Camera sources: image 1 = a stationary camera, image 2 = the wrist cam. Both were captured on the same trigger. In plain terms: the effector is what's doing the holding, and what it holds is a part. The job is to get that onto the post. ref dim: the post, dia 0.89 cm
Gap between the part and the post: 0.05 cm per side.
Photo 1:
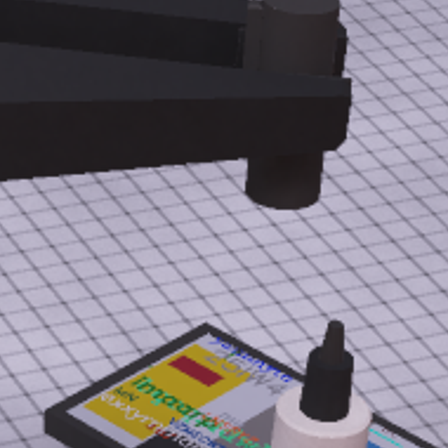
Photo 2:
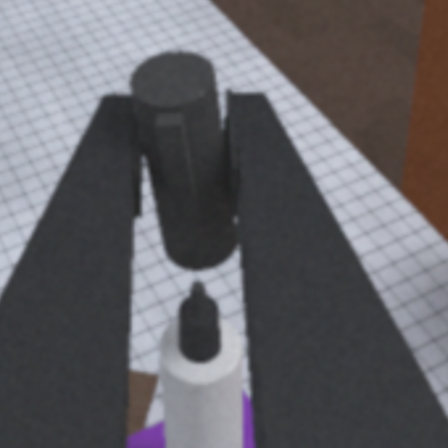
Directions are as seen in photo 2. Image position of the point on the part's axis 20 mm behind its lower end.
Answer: [185, 154]
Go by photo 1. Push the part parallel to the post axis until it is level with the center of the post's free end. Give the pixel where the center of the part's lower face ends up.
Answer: [266, 321]
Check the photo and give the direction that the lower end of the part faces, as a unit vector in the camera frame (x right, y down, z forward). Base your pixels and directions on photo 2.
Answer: [0.13, 0.82, 0.56]
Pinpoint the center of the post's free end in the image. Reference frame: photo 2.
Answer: [197, 285]
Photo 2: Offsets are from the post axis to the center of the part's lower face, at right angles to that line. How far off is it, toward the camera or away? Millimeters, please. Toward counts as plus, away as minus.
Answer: +12 mm
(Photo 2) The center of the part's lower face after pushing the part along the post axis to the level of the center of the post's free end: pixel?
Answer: [204, 339]
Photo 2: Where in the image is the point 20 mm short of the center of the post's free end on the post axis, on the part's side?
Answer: [195, 211]
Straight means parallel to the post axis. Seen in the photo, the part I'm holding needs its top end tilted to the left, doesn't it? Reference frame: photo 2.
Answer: No
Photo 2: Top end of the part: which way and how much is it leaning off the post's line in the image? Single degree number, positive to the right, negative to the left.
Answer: -5°
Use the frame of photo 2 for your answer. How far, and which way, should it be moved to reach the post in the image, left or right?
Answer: 1 mm left
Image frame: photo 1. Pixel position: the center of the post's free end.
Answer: [336, 324]
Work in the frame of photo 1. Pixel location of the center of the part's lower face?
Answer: [282, 195]
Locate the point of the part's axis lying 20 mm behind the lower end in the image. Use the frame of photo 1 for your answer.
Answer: [293, 86]
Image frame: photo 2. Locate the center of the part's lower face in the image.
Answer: [200, 241]
